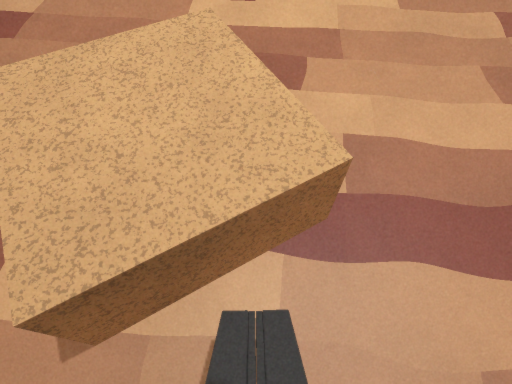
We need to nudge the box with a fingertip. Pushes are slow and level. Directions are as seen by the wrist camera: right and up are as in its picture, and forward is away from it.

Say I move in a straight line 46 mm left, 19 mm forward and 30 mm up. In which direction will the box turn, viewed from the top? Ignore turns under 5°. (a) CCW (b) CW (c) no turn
b

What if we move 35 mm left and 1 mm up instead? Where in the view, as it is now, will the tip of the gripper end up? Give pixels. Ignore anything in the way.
[150, 324]
